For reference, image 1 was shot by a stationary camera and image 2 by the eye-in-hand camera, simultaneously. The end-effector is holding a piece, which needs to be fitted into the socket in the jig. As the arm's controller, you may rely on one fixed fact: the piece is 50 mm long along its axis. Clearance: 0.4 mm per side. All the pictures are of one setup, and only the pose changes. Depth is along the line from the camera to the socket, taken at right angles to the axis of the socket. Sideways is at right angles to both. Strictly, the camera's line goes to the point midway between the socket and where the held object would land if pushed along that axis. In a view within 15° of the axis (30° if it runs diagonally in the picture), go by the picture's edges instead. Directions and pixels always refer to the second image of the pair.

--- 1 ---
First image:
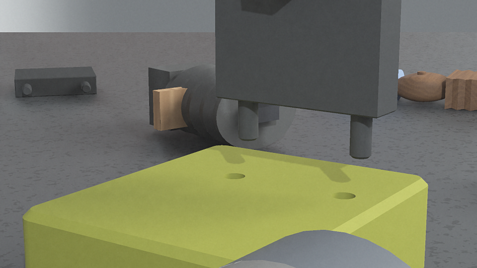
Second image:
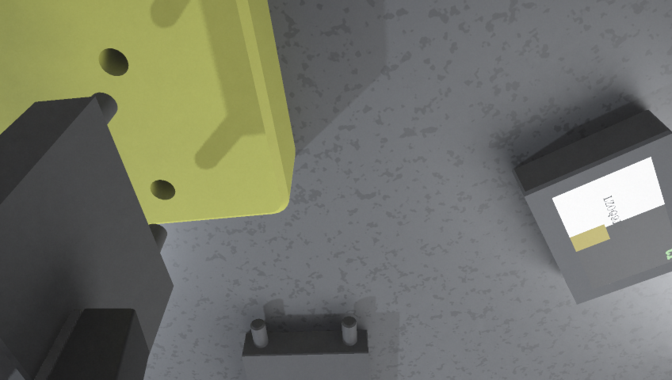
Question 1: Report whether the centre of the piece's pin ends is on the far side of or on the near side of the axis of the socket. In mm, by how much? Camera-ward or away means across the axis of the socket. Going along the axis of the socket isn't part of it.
2.7 mm to the far side
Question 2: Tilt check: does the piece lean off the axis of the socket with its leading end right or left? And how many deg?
0 deg
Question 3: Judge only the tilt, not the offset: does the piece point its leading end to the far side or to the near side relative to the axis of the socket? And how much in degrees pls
0 deg
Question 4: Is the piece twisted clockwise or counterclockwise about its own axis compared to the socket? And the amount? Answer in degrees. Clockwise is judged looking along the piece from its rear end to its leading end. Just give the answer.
1 deg clockwise
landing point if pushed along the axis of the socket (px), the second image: x=147, y=147
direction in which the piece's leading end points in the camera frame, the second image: [0.01, -0.59, 0.81]

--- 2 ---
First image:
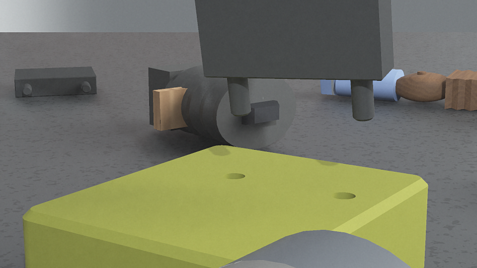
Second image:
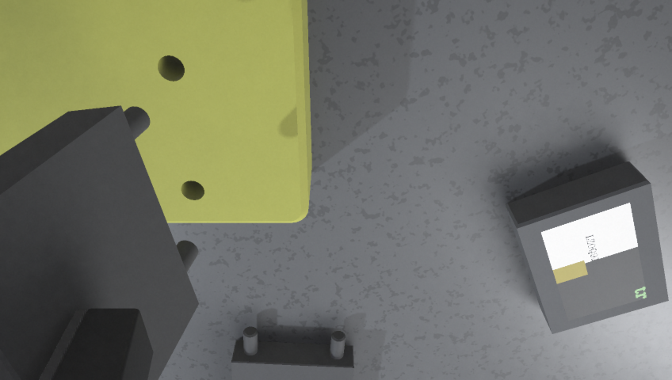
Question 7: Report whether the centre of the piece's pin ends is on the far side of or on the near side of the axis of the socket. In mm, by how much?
2.8 mm to the far side
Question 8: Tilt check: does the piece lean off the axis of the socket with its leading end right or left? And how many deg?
8 deg right
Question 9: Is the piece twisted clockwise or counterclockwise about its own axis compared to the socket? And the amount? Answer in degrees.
10 deg counterclockwise
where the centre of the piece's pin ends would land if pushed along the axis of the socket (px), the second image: x=186, y=147
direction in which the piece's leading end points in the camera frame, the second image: [0.15, -0.51, 0.85]

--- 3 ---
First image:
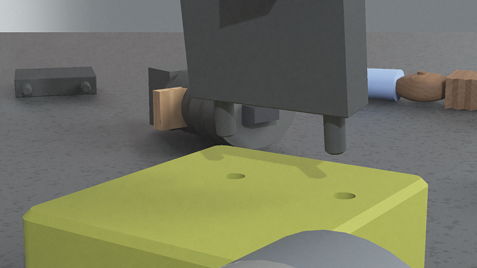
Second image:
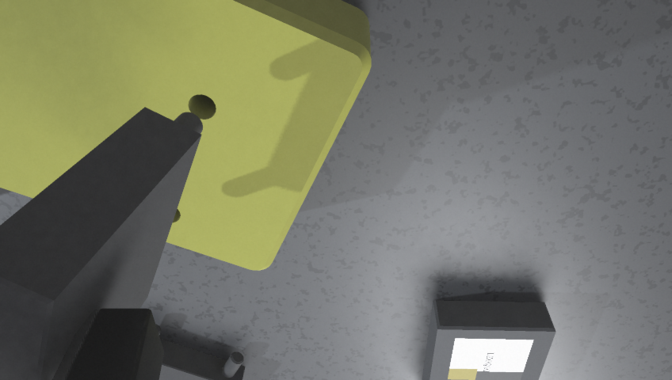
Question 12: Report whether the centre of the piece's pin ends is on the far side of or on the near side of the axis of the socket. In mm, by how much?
2.2 mm to the near side
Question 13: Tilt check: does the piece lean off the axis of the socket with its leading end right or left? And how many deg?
9 deg right
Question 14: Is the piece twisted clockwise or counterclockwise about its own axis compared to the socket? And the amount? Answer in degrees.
0 deg
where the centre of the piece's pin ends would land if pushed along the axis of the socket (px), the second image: x=186, y=156
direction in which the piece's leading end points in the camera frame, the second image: [0.18, -0.53, 0.83]

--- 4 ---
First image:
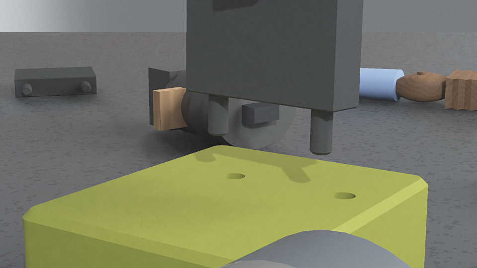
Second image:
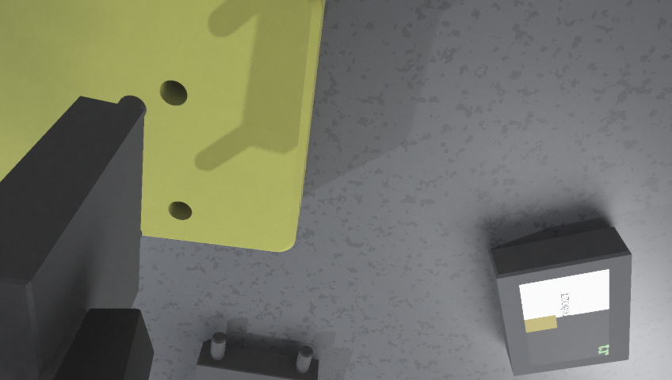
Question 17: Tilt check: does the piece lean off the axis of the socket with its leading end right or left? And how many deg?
2 deg left
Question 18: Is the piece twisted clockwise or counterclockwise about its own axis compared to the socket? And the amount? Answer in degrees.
6 deg clockwise
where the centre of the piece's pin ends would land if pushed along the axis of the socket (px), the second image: x=151, y=145
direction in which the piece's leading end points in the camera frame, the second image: [0.00, -0.58, 0.81]

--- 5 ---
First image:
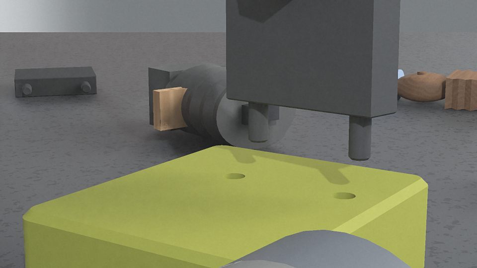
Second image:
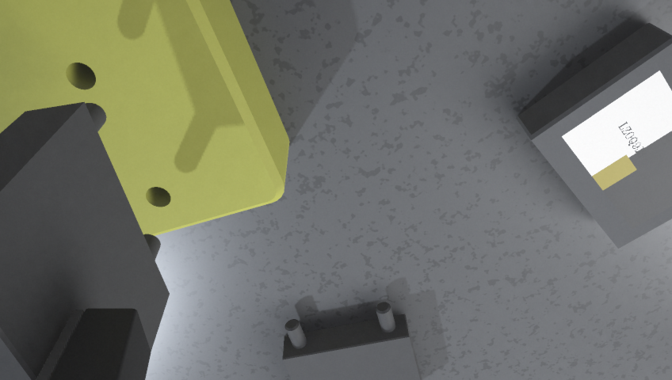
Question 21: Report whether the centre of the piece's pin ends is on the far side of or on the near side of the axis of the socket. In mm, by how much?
2.1 mm to the far side
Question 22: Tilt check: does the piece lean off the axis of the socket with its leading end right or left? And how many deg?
0 deg
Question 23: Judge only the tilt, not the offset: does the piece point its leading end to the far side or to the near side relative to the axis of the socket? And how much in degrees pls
2 deg to the far side
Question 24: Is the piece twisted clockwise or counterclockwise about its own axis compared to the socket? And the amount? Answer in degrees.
10 deg clockwise
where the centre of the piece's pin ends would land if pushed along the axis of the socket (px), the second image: x=137, y=158
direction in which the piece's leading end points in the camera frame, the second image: [-0.04, -0.54, 0.84]
